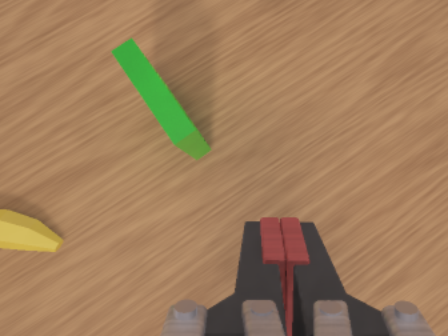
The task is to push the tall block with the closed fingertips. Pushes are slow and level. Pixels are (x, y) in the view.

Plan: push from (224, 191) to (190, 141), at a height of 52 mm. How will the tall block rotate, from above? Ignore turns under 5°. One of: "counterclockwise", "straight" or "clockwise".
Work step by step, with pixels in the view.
In the view, it goes mostly up.
The center of mass is at (169, 108).
The push's line passes through the center of mass.
Pushing up, through the center of mass, slides it with almost no turn.
Answer: straight
